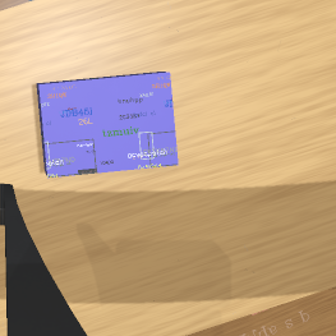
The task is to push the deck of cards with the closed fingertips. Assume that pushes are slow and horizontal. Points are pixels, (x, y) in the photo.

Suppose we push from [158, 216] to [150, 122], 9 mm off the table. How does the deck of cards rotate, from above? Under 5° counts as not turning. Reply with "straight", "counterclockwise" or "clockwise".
counterclockwise
